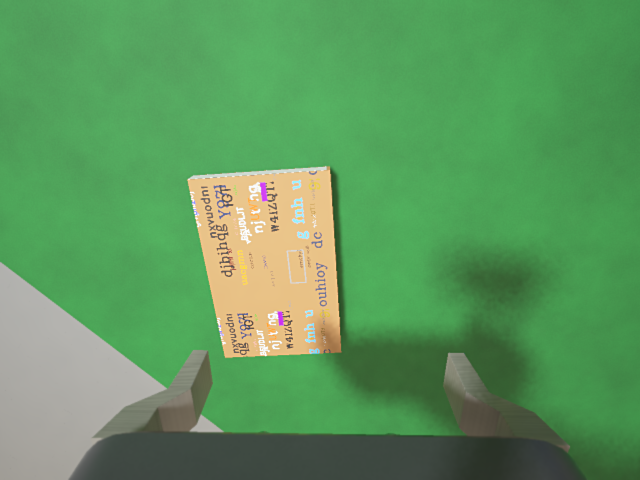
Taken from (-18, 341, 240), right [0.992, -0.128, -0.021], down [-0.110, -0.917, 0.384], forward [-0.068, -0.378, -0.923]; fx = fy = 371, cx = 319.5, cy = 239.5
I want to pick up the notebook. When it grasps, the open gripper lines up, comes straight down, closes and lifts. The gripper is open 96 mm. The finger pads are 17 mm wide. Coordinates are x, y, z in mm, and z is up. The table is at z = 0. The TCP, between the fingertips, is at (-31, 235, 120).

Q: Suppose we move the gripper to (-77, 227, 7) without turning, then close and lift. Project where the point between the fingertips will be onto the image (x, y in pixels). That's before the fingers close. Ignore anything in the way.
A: (263, 269)

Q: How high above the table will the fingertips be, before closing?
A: 7 mm

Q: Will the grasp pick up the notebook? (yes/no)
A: no
